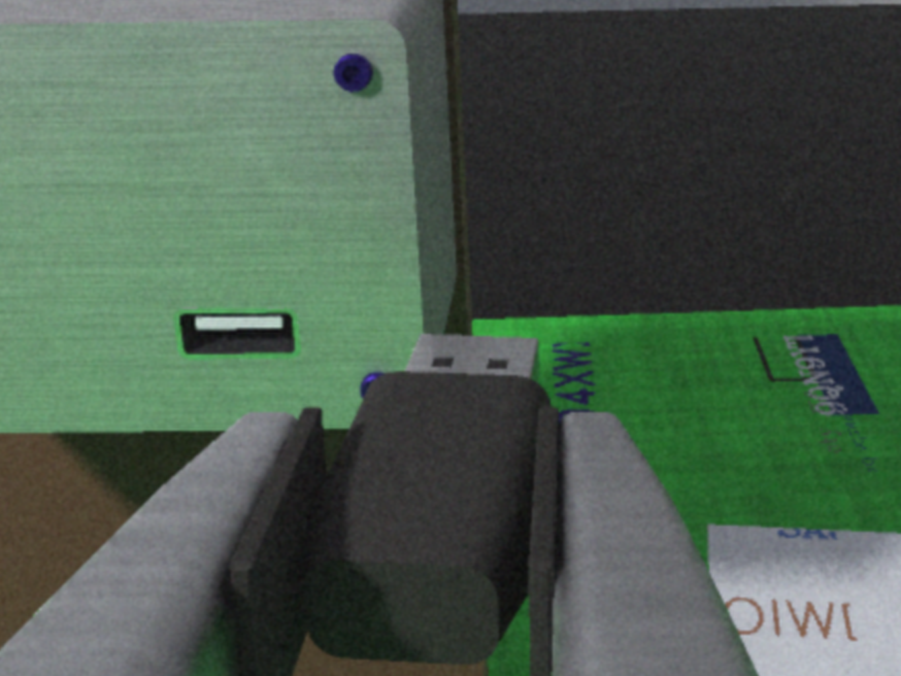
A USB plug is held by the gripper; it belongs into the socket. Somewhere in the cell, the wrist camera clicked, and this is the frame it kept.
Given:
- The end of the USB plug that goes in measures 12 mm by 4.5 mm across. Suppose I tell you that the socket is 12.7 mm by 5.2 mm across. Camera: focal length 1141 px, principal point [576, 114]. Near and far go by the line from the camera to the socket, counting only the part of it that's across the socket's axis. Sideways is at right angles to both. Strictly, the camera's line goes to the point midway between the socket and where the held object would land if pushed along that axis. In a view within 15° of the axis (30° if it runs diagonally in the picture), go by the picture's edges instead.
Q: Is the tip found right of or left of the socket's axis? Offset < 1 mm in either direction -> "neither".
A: right
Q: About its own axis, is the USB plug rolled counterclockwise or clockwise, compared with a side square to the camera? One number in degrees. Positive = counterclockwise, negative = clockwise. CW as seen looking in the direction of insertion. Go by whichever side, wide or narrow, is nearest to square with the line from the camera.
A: +16
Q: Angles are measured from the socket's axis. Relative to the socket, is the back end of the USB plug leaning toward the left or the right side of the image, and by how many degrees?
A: Toward the left side, 4 degrees
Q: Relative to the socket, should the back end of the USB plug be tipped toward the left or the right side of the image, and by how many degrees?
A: Toward the right side, 4 degrees
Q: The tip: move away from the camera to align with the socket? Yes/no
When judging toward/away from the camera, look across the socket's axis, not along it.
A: yes
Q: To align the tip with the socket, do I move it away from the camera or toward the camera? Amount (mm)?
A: away, 14.4 mm
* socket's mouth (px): [237, 333]
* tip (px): [479, 354]
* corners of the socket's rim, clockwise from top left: [178, 313], [291, 312], [296, 353], [183, 354]
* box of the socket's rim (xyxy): [178, 312, 296, 354]
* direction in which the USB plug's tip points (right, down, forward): [0.07, -0.29, 0.95]
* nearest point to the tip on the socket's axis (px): [203, 393]
